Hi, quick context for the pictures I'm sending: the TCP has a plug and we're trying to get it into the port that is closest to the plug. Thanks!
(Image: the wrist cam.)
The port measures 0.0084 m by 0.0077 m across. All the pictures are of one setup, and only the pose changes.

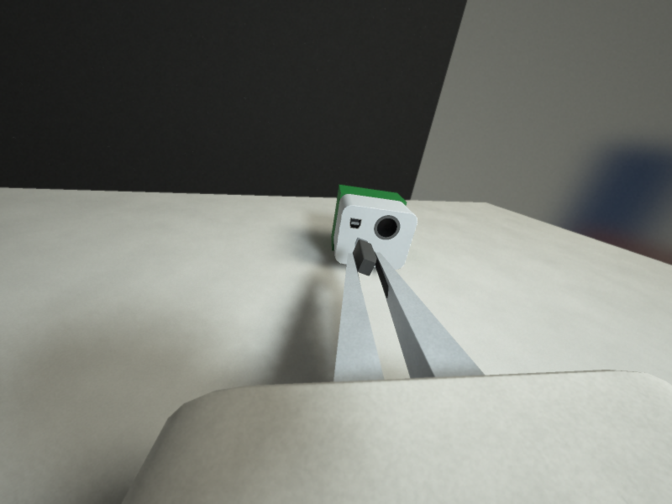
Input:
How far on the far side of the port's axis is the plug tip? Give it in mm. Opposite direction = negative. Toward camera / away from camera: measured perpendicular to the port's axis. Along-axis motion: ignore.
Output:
6.8

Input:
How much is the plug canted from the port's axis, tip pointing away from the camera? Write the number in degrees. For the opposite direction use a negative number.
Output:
6

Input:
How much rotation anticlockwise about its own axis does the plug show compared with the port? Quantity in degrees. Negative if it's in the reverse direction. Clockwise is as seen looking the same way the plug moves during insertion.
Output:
-13

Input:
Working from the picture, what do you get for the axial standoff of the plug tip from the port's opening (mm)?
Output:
23.9 mm

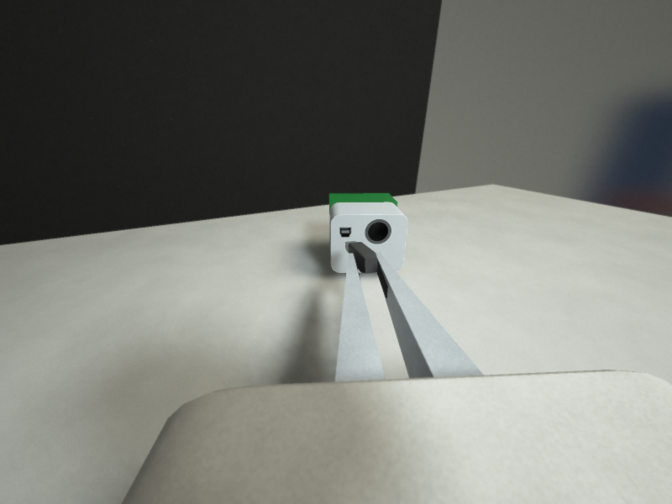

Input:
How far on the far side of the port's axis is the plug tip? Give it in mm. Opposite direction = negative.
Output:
2.8

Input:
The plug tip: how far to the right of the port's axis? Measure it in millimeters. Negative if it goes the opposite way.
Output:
1.7

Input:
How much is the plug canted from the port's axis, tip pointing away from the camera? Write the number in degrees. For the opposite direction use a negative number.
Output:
7

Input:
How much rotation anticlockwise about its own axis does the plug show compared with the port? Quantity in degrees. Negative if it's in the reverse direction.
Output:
1

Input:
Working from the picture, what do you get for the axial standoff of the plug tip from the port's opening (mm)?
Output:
21.6 mm

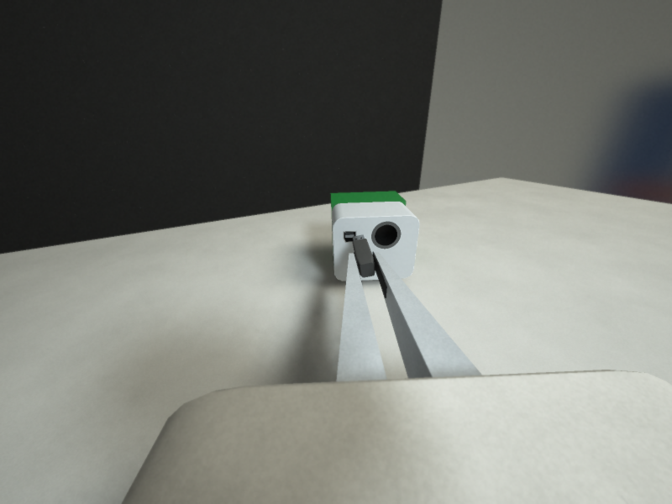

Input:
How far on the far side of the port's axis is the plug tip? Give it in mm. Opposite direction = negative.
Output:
4.1

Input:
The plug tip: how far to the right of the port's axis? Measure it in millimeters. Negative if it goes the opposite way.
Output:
5.7

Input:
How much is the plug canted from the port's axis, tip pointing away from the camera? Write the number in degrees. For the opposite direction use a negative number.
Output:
0

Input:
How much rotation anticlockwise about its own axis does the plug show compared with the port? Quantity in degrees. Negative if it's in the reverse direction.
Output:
10

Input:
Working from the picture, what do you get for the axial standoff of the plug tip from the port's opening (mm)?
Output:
0.3 mm

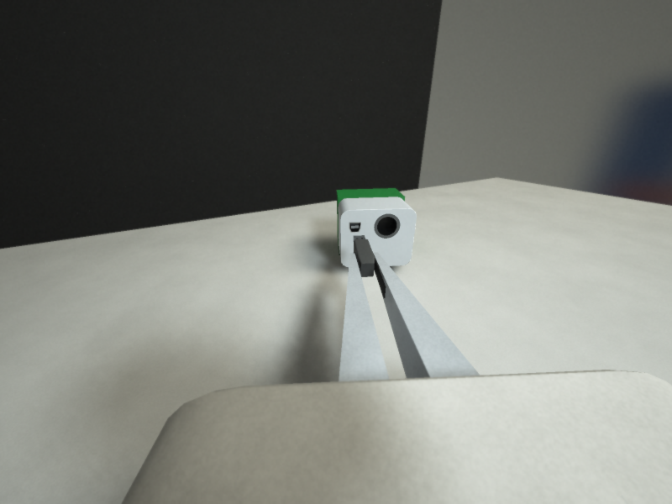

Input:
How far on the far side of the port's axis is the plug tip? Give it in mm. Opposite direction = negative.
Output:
0.0

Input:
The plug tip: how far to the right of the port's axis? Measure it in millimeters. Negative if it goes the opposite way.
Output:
0.0

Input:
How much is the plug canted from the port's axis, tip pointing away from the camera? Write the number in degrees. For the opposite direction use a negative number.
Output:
0

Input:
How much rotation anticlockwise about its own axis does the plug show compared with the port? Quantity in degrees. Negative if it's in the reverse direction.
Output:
0

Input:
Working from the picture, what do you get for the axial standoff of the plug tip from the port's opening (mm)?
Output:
25.7 mm

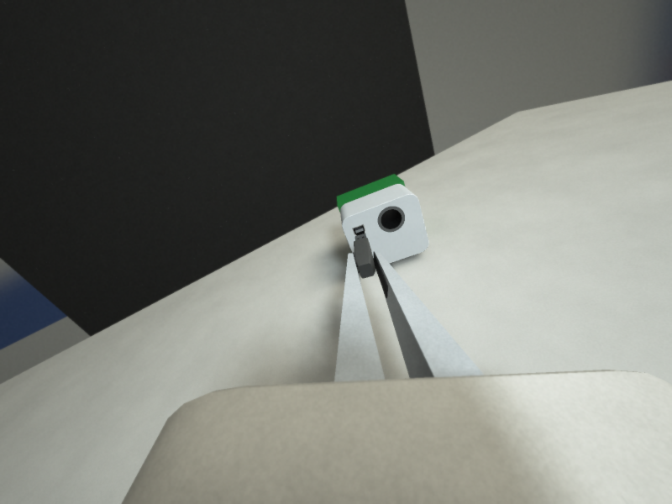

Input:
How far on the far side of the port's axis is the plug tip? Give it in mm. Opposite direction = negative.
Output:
-2.1

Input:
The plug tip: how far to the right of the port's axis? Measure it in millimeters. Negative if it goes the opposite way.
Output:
-0.1

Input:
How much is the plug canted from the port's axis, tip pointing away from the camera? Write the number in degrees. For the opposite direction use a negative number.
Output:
0

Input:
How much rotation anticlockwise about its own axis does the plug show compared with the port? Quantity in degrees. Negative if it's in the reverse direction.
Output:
-2

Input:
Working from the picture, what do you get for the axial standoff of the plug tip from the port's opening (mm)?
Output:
20.1 mm

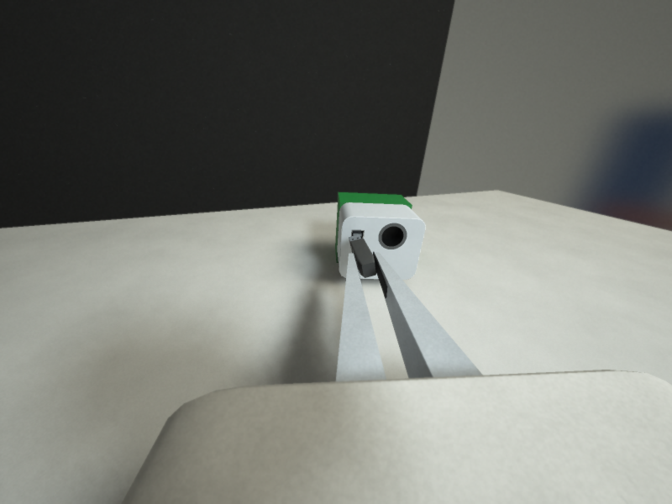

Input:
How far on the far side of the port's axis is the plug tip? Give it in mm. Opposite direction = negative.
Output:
0.7

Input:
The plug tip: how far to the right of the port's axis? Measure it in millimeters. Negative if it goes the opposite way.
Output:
-2.9

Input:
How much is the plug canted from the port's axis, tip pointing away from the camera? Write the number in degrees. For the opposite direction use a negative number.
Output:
-1

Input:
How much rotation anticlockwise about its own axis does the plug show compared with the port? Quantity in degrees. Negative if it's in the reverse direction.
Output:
16

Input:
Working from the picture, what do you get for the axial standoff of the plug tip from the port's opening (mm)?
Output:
5.2 mm

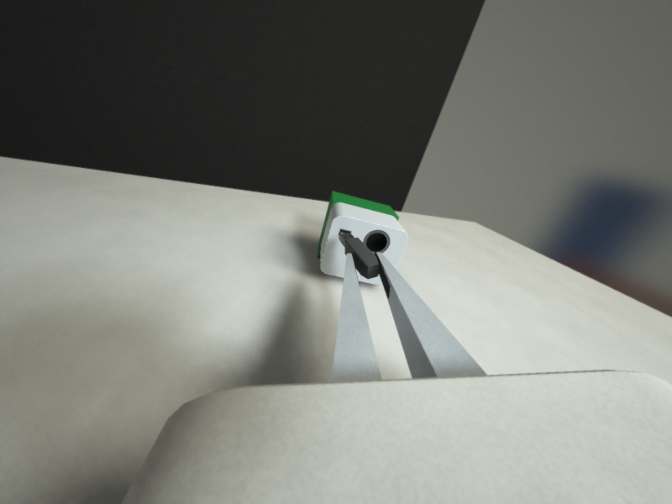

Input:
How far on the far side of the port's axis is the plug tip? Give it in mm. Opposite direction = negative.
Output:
-3.8

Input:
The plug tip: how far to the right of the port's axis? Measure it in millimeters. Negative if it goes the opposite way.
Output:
-0.3

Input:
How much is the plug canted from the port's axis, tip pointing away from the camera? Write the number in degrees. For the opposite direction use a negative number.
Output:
-10

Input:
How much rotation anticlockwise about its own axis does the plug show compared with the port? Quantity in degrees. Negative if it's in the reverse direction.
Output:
17

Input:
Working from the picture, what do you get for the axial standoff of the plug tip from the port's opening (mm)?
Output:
14.0 mm

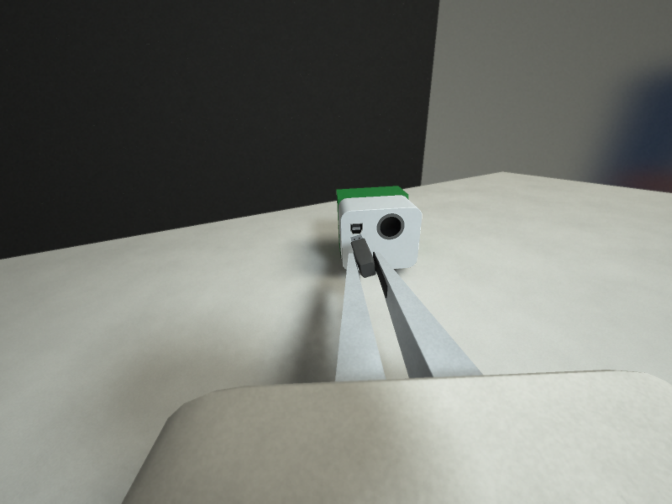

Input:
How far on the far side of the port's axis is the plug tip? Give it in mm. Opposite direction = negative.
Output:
2.9

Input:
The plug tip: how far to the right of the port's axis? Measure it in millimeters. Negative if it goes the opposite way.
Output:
-1.9

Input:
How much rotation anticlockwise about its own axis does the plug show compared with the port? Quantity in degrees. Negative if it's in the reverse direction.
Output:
14

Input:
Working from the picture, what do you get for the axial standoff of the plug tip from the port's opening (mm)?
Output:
13.6 mm
